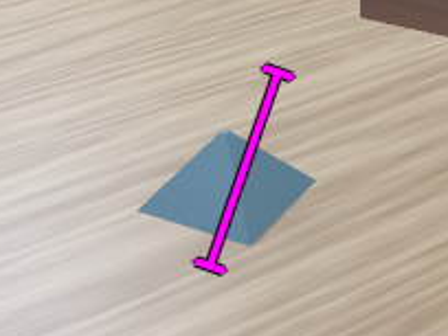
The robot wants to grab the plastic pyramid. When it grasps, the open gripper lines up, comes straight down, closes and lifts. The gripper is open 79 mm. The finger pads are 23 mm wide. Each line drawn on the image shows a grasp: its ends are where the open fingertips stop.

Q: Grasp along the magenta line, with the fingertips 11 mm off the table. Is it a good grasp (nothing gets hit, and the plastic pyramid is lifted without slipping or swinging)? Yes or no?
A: No
